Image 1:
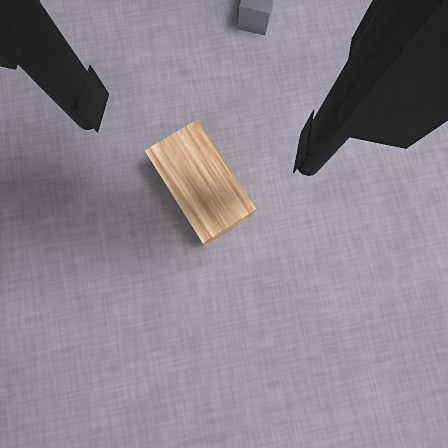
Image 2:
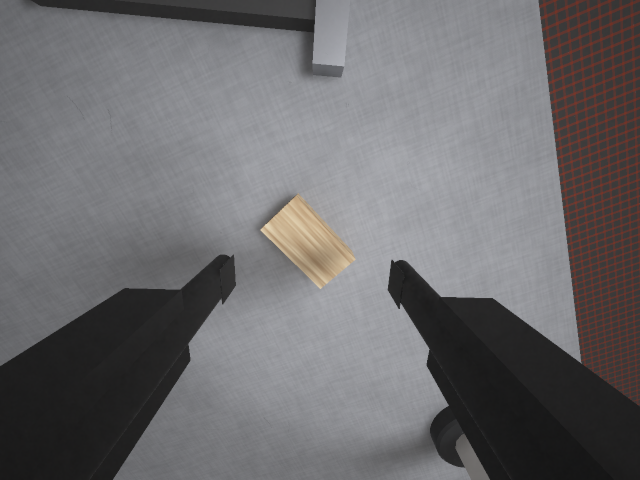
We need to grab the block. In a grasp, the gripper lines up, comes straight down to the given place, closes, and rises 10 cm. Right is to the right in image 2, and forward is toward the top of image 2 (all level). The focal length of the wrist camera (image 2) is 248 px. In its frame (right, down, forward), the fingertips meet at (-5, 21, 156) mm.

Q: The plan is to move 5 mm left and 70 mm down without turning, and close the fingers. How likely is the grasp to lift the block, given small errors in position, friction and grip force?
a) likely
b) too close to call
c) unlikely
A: b

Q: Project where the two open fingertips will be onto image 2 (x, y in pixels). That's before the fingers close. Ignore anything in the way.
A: (253, 238) and (361, 242)

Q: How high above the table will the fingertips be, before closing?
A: 25 mm

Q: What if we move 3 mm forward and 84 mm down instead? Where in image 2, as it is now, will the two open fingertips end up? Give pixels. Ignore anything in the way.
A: (262, 232) and (364, 235)

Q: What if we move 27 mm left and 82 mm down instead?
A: (234, 235) and (337, 239)

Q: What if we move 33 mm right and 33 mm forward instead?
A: (285, 218) and (448, 224)

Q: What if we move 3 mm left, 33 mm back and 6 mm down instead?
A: (237, 310) and (378, 314)

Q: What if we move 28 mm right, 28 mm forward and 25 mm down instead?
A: (283, 218) and (422, 223)

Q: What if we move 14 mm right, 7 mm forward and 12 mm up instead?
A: (250, 266) and (419, 271)

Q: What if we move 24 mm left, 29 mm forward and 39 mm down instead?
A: (215, 212) and (345, 217)

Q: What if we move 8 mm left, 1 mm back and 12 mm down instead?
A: (228, 264) and (372, 268)
